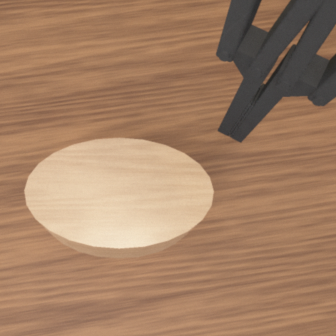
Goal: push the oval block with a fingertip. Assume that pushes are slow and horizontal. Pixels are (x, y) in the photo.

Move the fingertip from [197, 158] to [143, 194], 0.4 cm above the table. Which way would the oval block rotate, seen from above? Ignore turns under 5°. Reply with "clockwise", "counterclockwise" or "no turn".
no turn

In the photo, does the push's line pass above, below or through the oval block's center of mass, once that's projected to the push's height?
Through it

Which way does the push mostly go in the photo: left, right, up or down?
left
